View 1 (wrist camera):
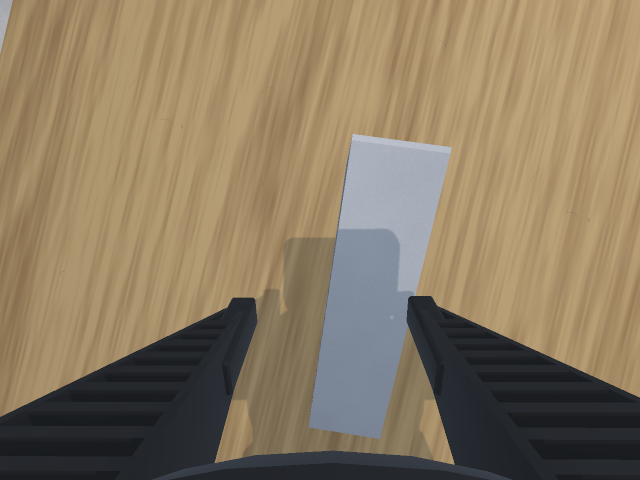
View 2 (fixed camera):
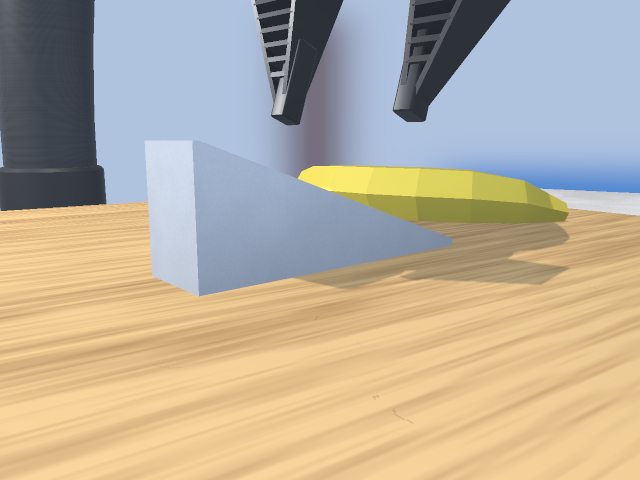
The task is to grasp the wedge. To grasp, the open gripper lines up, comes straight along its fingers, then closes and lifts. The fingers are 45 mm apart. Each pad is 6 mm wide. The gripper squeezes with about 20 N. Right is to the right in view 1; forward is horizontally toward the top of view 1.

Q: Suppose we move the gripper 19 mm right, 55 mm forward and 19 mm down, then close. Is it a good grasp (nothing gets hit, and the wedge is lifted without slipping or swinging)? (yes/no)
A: yes

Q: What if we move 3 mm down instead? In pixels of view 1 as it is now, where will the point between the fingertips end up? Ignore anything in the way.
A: [331, 308]

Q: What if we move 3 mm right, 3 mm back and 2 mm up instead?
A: [342, 320]

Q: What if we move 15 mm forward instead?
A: [331, 258]
